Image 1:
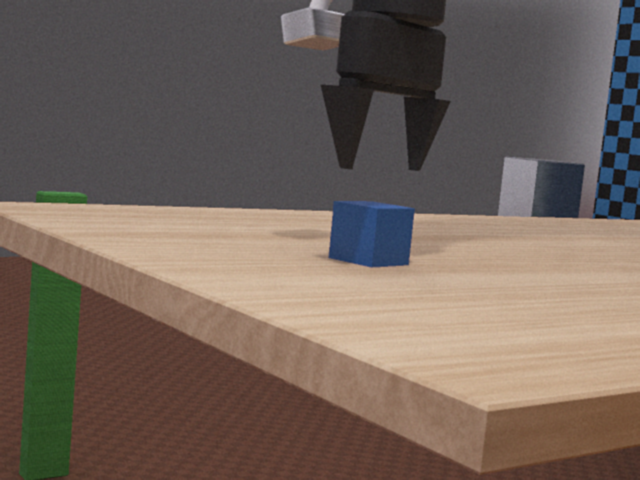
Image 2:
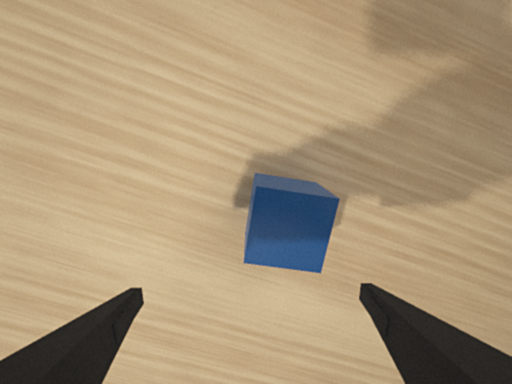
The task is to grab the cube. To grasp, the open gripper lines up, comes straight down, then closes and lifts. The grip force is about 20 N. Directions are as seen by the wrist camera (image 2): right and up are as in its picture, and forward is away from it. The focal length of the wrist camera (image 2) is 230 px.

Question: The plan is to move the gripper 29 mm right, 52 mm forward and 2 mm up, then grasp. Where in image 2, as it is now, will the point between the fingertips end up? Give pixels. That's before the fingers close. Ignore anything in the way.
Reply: [295, 255]

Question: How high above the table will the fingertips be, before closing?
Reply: 25 mm

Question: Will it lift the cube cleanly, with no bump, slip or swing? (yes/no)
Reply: yes

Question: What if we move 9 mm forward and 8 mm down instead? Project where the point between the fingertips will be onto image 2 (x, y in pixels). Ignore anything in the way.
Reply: [252, 300]

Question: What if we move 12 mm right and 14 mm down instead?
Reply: [279, 323]

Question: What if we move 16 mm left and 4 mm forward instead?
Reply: [219, 289]

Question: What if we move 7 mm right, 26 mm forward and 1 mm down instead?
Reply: [265, 274]

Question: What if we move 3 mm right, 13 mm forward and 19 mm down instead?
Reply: [258, 320]

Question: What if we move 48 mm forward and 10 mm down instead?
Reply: [253, 276]

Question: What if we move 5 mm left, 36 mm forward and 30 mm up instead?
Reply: [245, 216]

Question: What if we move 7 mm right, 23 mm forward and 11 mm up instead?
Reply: [264, 254]
